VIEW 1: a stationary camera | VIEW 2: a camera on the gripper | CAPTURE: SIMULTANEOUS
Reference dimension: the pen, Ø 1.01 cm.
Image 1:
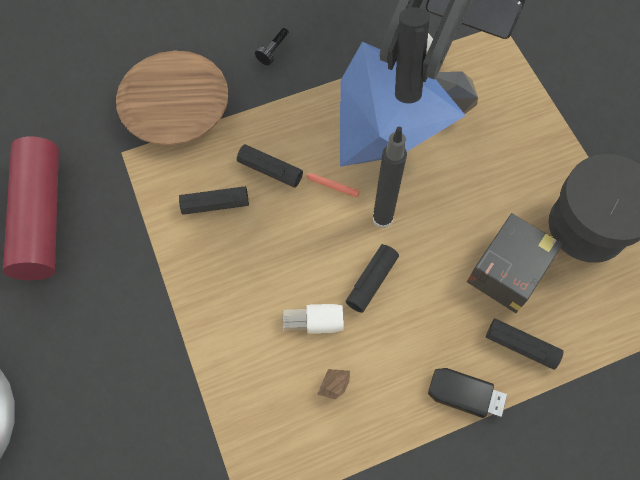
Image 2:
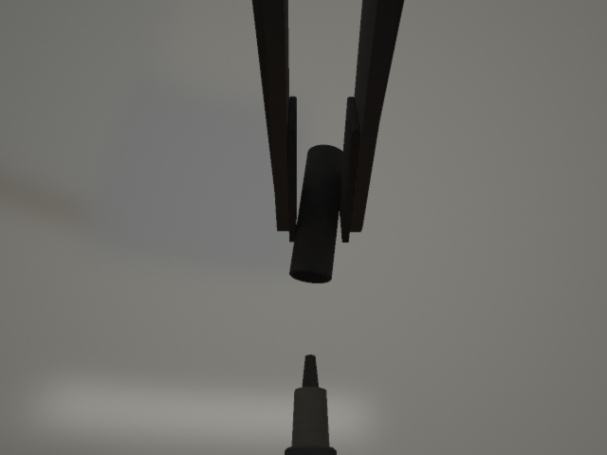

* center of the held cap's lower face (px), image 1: (408, 94)
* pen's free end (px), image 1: (399, 128)
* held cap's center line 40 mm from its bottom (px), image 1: (413, 26)
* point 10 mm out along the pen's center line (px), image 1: (401, 118)
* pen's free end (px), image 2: (310, 356)
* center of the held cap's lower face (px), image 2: (310, 277)
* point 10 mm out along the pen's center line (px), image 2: (310, 324)
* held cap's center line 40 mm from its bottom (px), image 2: (324, 167)
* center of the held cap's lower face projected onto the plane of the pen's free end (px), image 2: (310, 350)
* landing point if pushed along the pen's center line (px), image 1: (403, 120)
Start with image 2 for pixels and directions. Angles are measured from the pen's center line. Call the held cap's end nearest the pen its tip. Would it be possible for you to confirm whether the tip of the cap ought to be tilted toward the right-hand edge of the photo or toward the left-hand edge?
It ought to be tilted toward the right-hand edge.
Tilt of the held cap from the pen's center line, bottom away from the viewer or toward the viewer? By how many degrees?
away, 10 degrees
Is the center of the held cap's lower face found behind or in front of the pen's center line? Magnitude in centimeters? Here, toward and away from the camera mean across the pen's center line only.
in front, 0.55 cm
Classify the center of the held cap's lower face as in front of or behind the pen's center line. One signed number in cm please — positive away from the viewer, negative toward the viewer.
-0.55
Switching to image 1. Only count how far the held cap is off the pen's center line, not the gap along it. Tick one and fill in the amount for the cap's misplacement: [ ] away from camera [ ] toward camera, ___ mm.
Away from camera, 5.4 mm
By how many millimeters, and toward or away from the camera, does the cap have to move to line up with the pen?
5.4 mm toward the camera.
